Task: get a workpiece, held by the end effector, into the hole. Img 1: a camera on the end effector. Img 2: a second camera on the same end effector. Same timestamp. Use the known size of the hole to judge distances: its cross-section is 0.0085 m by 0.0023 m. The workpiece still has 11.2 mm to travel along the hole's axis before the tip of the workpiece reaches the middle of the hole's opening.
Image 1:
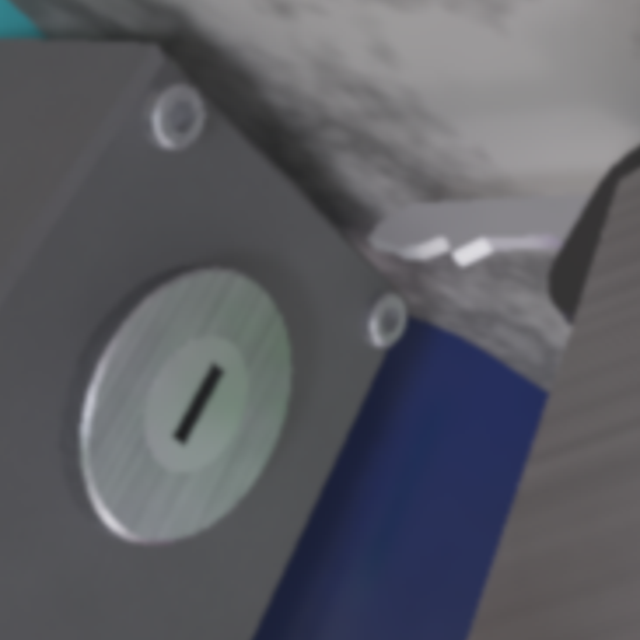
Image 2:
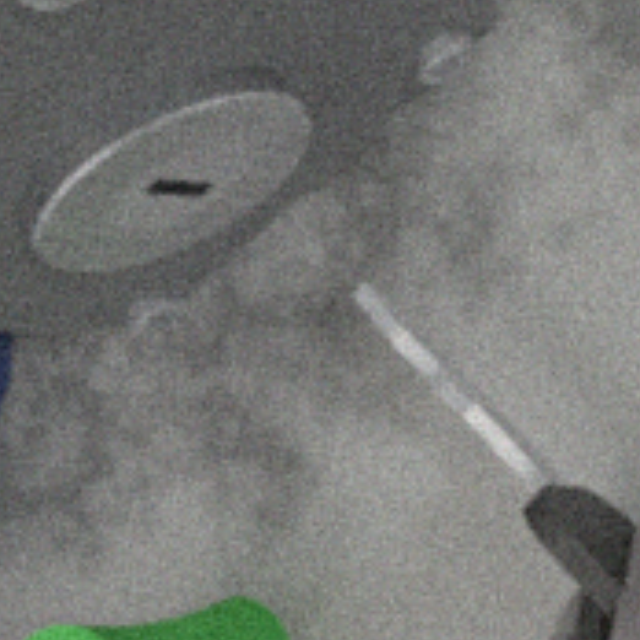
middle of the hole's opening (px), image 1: (198, 403)
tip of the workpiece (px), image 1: (377, 236)
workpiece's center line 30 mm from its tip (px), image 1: (578, 228)
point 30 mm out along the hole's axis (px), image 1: (426, 446)
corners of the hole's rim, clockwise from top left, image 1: (212, 361), (224, 371), (184, 446), (171, 437)
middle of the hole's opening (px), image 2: (179, 188)
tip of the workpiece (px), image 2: (363, 290)
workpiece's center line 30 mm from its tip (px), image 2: (550, 490)
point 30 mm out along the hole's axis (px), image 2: (336, 449)
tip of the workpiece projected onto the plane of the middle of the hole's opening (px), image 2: (310, 204)
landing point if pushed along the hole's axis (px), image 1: (302, 228)
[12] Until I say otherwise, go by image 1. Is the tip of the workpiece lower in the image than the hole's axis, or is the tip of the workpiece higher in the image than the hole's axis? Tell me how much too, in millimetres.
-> higher, 20 mm
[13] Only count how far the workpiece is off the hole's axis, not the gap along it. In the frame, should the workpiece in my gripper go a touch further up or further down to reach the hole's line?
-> down
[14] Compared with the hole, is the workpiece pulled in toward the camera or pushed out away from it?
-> Pushed out
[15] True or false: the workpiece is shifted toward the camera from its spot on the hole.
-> False
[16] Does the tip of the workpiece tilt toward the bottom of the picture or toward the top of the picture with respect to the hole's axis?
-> down
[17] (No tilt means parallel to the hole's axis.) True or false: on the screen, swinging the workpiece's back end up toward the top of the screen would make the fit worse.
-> True
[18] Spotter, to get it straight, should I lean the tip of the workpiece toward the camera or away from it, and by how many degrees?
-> Toward the camera, 11°
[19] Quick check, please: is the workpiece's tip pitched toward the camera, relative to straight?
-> No
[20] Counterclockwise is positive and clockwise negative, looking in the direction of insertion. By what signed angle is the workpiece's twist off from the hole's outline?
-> -11°
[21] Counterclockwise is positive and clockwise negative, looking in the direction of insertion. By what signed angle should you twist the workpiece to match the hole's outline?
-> +11°
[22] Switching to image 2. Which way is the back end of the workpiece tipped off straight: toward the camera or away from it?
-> The back end is tipped toward the camera.
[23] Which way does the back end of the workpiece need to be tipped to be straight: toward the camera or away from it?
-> The back end needs to be tipped away from the camera.
